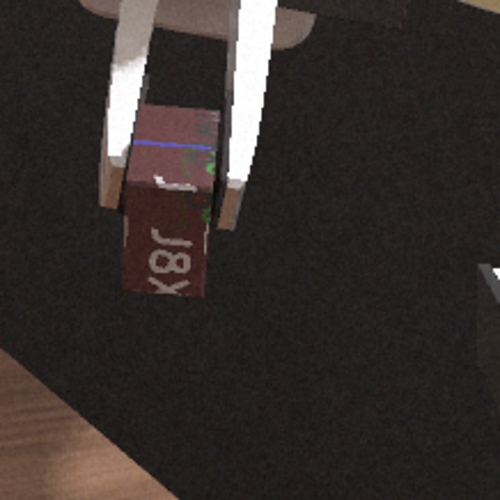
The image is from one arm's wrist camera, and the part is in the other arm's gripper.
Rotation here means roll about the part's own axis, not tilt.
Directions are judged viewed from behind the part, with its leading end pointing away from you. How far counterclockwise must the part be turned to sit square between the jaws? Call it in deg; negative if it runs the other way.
7
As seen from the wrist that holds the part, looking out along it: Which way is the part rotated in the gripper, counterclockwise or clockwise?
clockwise
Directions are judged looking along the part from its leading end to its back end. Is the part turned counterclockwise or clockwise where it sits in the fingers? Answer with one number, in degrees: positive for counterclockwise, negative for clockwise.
7
